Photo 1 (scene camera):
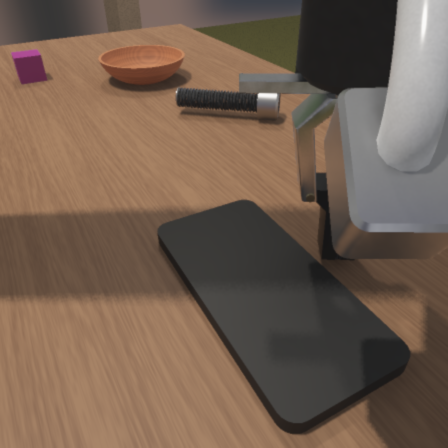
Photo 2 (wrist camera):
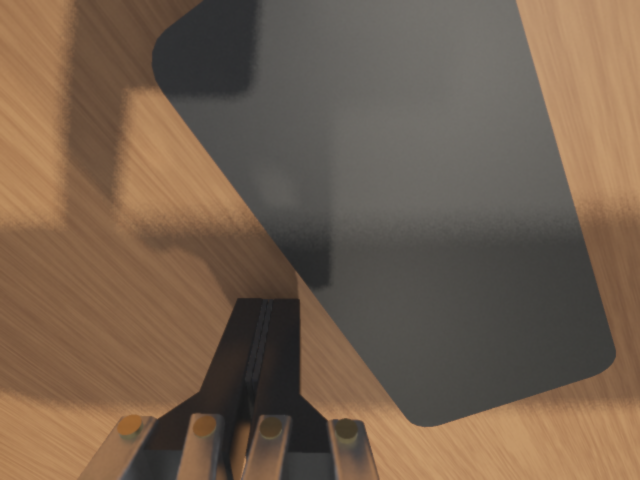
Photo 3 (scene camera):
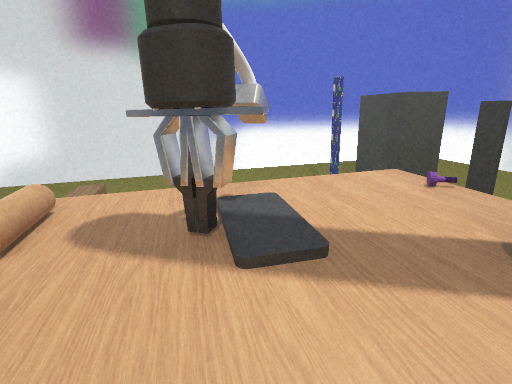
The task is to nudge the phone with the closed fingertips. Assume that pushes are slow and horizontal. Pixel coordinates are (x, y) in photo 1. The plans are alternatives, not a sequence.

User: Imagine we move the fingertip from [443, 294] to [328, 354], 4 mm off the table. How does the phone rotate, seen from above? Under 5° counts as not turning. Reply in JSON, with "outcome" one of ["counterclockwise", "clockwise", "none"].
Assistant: {"outcome": "clockwise"}

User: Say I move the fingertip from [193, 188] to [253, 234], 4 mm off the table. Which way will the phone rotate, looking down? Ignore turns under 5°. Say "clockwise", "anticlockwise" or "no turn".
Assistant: clockwise

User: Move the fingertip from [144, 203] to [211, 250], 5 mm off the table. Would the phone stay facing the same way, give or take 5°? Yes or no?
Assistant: Yes
